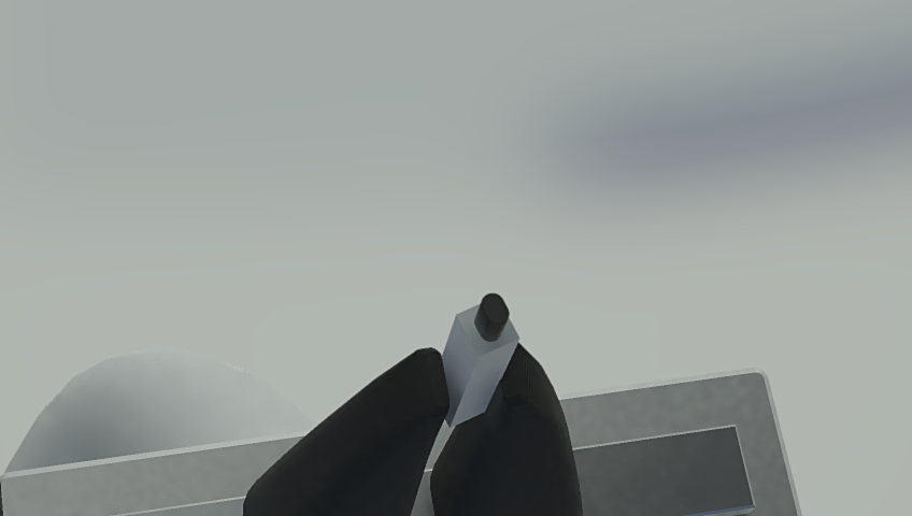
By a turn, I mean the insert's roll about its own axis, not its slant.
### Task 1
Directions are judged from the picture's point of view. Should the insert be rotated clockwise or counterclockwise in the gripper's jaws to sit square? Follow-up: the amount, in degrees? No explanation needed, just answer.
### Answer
Clockwise, 17°
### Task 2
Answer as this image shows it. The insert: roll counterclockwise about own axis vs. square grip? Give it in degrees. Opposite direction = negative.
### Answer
17
